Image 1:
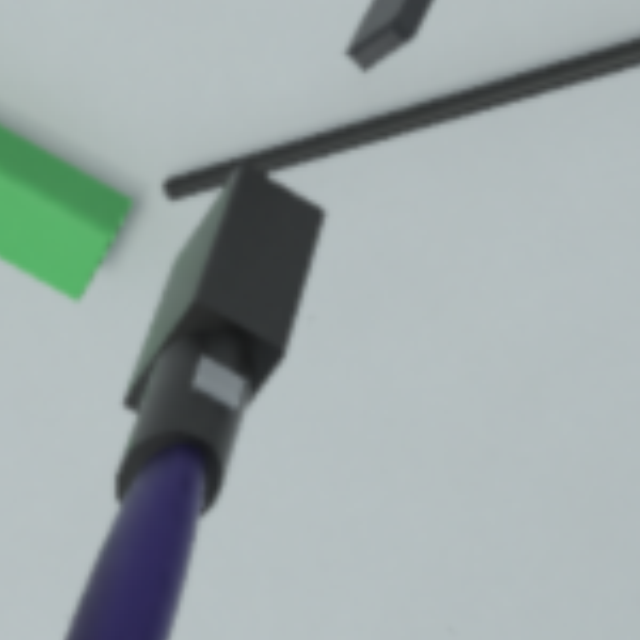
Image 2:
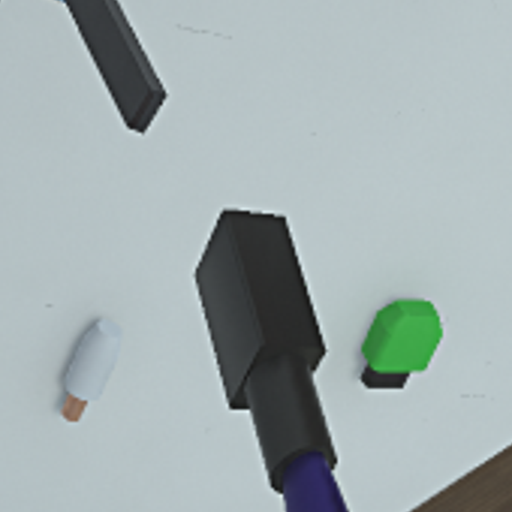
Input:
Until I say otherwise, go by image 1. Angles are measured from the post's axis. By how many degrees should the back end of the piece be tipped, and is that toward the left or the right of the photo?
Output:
5°, toward the left.
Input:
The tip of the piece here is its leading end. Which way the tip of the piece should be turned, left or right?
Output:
It should be turned to the right.
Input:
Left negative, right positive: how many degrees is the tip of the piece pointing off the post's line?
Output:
-5°
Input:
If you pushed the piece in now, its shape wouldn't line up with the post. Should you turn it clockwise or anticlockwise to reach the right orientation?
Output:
Turn it clockwise.
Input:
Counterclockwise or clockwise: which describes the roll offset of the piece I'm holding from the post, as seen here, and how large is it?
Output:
Counterclockwise, 16°.
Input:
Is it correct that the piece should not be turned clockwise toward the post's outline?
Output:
No
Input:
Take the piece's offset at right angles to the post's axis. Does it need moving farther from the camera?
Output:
No.
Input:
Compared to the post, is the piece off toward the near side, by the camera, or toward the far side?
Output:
Toward the far side, 1 mm.
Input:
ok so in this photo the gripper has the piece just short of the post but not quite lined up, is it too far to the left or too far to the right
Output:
too far to the left
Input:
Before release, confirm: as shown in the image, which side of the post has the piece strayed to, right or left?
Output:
Left
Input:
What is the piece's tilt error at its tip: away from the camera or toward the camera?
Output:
The tip is off by 9° away from the camera.
